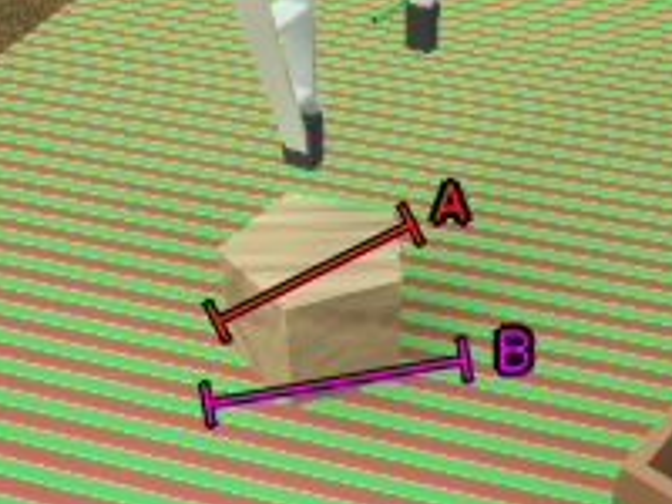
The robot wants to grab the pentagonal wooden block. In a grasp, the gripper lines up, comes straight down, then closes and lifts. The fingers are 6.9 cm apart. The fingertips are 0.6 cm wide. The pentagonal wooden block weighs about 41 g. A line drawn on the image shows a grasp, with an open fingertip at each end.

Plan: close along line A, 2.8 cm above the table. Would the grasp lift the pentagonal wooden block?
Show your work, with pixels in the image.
Open fingertips: (217, 321) and (410, 224)
Way in: clear.
The fingers overlap it by 0.9 cm from their tips.
Width at the pads: 4.9 cm
Once gripped, the pads press on it head-on.
Weight: about 41 g
Center of mass: (319, 296), 0.4 cm horizontally from the middle of where it's gripped
The pads can hold that.
Answer: Yes.
